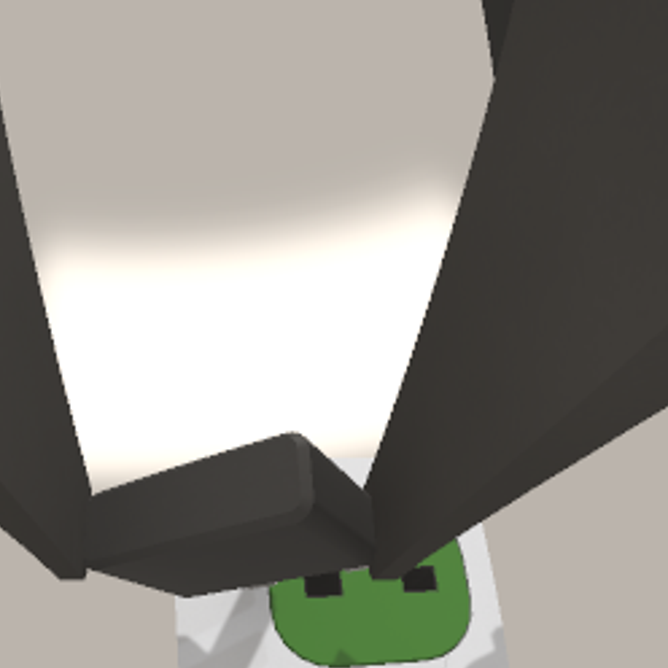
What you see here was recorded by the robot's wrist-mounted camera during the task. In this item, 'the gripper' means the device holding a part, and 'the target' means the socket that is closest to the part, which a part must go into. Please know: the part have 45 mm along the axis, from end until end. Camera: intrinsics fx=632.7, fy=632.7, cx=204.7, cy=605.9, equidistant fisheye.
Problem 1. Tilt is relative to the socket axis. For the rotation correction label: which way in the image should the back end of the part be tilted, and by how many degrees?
Right, 34.1°

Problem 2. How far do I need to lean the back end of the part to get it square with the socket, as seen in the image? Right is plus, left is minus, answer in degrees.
34.1°

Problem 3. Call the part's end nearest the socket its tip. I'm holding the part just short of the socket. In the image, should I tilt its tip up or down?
Down

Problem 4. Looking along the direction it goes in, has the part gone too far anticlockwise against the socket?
No

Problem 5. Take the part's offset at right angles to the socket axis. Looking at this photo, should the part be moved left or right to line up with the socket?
It should be moved right.
